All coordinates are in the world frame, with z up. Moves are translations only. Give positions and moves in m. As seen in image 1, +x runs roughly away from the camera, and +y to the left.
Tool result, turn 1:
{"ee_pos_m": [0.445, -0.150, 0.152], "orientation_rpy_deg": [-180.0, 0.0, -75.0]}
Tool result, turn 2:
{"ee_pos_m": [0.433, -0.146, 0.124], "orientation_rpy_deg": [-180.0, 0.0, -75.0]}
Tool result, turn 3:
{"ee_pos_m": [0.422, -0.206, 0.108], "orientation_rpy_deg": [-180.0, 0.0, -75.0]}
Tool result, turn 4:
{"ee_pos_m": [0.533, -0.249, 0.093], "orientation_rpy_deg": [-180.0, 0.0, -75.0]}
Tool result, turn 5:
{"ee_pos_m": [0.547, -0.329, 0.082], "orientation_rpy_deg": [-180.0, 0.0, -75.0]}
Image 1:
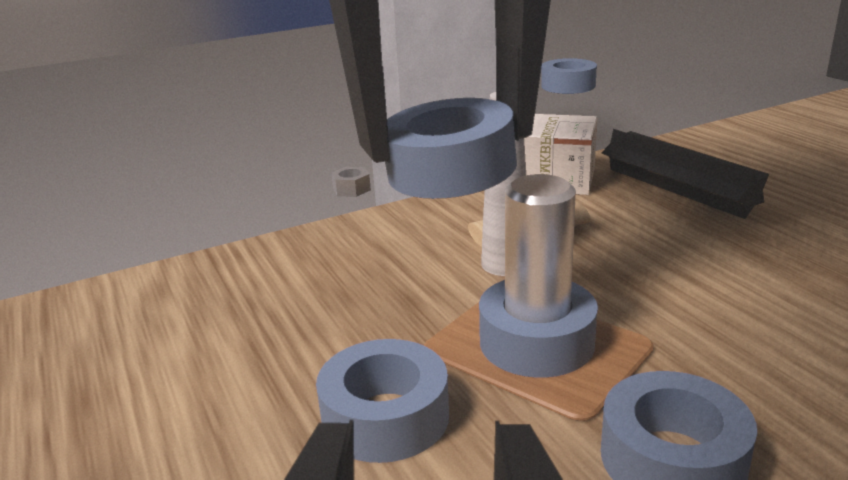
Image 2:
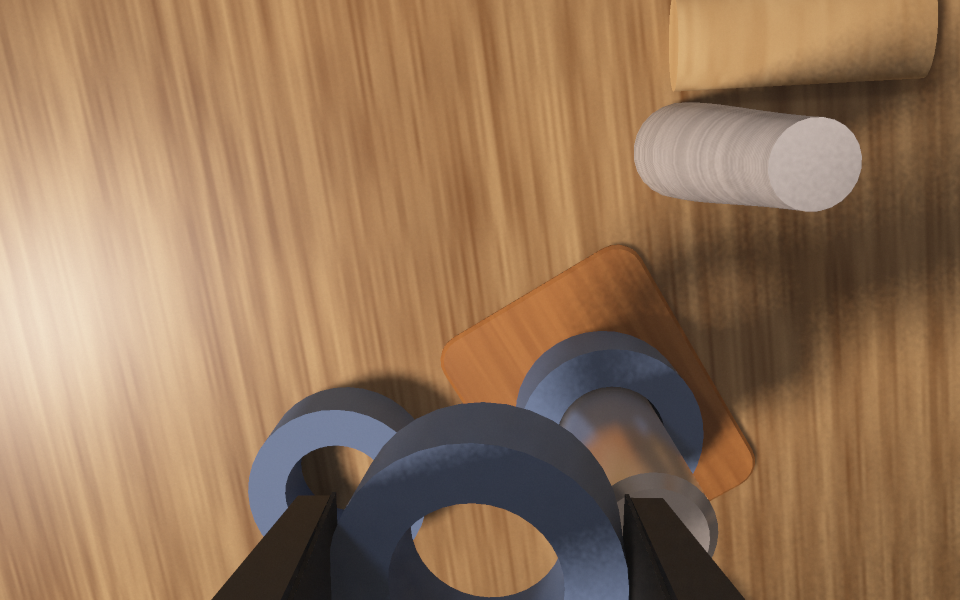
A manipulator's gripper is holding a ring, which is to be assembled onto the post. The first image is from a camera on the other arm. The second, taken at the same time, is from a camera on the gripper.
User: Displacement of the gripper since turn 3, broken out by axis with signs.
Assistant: [0.125, -0.123, -0.026]
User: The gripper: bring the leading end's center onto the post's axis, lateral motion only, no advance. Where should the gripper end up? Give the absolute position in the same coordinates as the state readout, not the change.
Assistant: [0.548, -0.358, 0.082]
